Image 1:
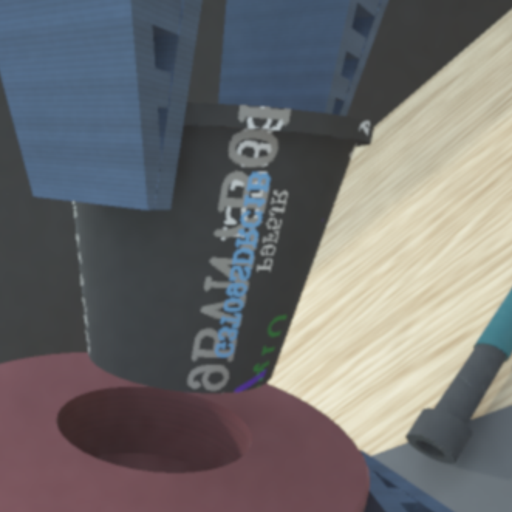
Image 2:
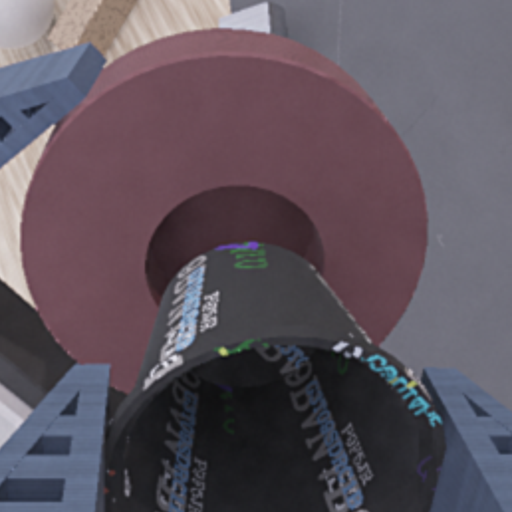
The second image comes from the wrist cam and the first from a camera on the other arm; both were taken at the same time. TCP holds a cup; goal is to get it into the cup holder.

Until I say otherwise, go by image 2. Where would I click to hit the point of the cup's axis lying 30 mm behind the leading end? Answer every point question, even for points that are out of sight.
(272, 467)
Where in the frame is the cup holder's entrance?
(235, 267)
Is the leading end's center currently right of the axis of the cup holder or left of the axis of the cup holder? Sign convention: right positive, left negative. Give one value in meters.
0.001
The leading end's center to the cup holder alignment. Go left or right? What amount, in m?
left, 0.001 m
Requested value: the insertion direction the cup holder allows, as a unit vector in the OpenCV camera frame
[-0.05, -0.44, 0.89]
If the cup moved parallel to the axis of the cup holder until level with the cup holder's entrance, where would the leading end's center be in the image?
(240, 282)
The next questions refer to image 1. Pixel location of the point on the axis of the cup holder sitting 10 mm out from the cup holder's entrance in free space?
(158, 360)
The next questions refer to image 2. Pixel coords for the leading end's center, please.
(245, 319)
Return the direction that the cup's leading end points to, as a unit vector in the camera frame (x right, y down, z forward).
[-0.07, -0.44, 0.89]
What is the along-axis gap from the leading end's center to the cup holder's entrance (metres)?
0.011 m
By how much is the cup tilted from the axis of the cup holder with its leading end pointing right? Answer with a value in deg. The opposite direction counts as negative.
-1
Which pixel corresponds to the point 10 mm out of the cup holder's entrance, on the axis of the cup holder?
(239, 301)
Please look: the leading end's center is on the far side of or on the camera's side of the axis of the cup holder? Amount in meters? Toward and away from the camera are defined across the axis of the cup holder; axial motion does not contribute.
far side, 0.003 m
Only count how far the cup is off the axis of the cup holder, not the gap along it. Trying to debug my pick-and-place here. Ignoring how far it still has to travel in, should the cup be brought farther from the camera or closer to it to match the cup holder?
Closer
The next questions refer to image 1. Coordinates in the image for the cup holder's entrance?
(152, 423)
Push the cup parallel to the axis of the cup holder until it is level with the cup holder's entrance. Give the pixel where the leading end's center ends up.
(171, 426)
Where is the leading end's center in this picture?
(178, 359)
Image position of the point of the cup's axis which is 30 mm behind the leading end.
(205, 136)
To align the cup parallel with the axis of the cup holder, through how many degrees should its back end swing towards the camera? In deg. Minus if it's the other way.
1
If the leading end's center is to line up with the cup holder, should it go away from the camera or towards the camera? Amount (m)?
0.000 m
